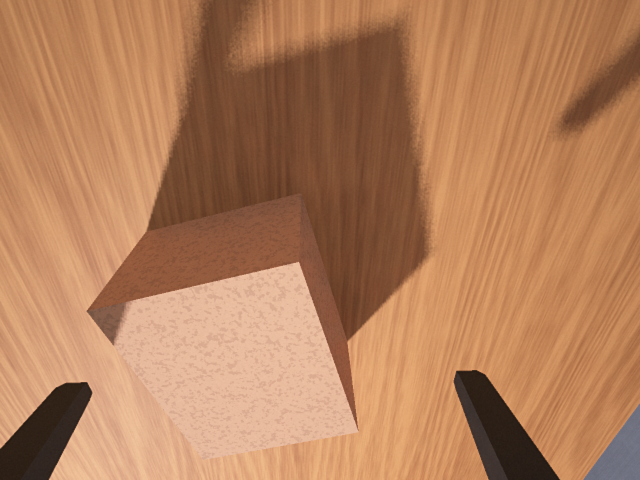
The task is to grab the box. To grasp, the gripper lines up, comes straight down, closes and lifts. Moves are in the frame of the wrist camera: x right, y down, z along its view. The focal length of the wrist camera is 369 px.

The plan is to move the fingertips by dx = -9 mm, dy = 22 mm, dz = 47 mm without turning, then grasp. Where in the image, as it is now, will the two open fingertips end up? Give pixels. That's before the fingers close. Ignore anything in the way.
[145, 397] and [385, 390]

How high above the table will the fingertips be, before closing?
13 mm

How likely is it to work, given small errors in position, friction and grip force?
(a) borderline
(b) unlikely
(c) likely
b

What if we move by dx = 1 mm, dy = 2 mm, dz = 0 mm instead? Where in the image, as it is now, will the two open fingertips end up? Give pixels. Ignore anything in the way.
[93, 395] and [457, 383]

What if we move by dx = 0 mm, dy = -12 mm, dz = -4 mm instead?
[79, 339] and [460, 329]

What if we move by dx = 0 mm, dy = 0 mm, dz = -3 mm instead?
[81, 392] and [459, 380]
